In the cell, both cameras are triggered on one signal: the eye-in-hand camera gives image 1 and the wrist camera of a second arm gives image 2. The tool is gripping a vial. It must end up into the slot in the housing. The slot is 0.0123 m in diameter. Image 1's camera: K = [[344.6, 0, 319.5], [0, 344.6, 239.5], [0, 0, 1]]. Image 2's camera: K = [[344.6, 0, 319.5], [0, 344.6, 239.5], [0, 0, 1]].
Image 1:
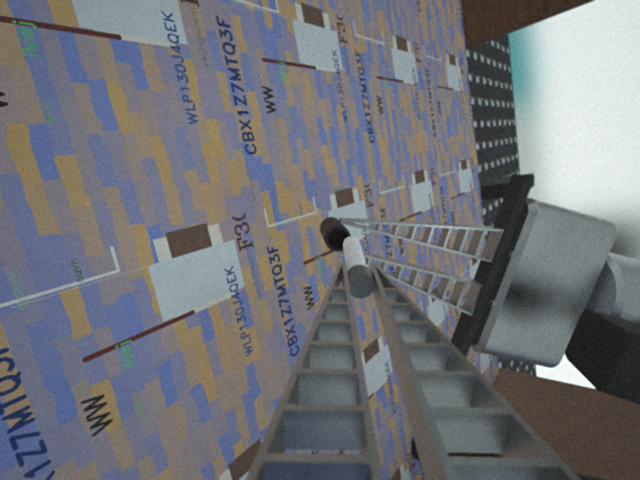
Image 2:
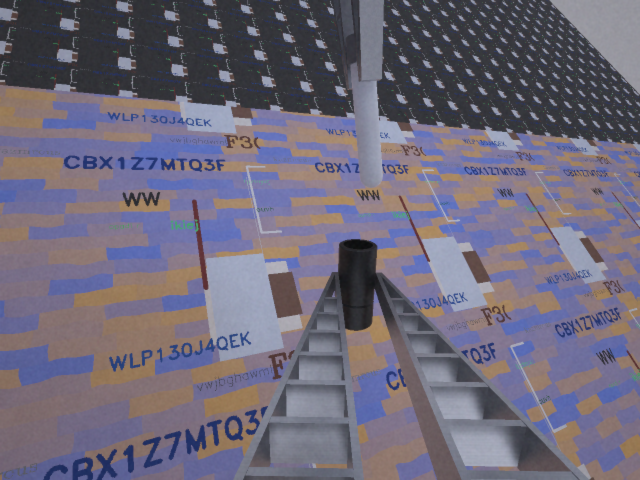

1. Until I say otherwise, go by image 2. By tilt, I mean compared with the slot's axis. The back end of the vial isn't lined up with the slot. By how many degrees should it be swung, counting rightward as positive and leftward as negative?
+7.8°
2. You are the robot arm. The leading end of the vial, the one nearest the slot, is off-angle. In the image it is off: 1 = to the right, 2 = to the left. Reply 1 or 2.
1
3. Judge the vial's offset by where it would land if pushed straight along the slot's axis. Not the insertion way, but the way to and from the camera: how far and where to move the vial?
2.0 mm farther from the camera
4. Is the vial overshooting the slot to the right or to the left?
right
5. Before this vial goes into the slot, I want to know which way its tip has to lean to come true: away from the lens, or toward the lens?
Away from the lens
